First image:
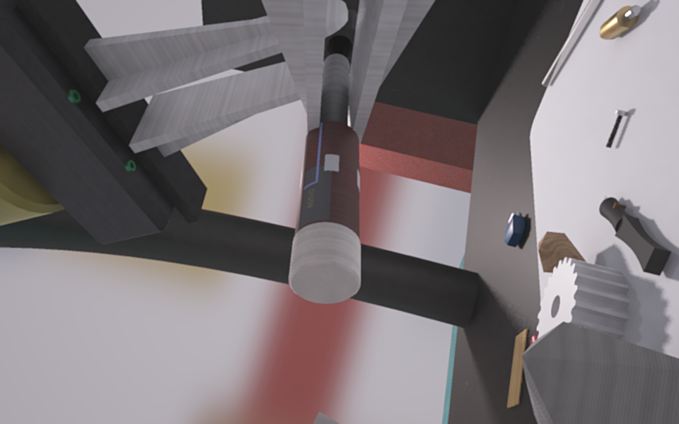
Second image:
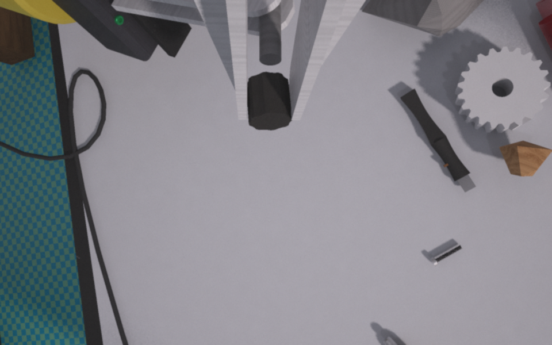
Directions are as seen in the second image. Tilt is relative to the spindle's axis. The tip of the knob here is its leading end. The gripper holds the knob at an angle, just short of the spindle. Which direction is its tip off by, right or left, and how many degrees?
Left, 4.4 degrees
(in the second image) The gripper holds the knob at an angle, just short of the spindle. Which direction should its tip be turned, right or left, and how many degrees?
Right, 4.4 degrees
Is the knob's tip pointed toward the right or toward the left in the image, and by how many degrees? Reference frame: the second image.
Toward the left, 4.4°
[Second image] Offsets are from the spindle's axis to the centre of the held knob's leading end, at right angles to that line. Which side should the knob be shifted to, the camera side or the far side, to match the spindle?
The camera side, 1.2 mm.
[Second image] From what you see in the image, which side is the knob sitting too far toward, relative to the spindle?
The left
